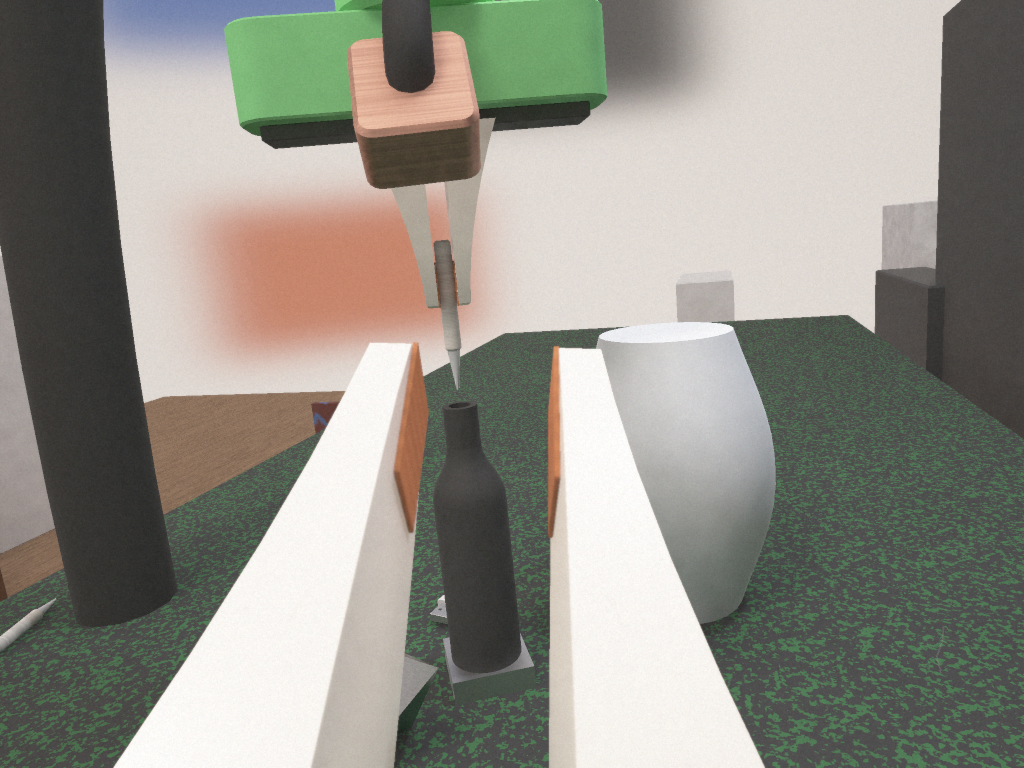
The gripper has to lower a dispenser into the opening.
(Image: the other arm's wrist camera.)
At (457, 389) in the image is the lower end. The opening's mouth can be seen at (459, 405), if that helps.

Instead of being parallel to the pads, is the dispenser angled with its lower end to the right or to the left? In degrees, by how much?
0 deg
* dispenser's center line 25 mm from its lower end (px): (451, 333)
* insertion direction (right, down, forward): [0.09, 0.98, 0.20]
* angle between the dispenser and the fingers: 0 deg
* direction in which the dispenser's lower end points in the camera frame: [0.09, 0.98, 0.20]
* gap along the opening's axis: 7.6 mm
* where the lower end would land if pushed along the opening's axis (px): (459, 405)
